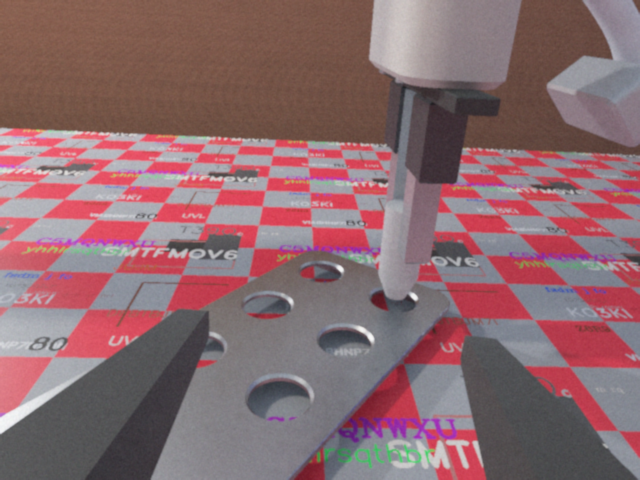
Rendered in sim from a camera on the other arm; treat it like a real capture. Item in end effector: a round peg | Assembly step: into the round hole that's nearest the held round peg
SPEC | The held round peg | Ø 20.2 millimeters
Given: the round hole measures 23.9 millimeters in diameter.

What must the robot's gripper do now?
It's lined up and straight, so slide it straight in.
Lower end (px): (395, 295)
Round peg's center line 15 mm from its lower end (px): (398, 269)
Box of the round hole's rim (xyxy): [370, 287, 416, 311]
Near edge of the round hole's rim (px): (391, 310)
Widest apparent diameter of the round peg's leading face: 20 px
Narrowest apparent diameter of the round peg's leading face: 10 px
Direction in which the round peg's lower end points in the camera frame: [-0.05, 0.91, 0.41]
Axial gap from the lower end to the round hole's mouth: 1.7 mm
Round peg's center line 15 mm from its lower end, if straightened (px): (398, 269)
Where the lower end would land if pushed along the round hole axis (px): (395, 297)
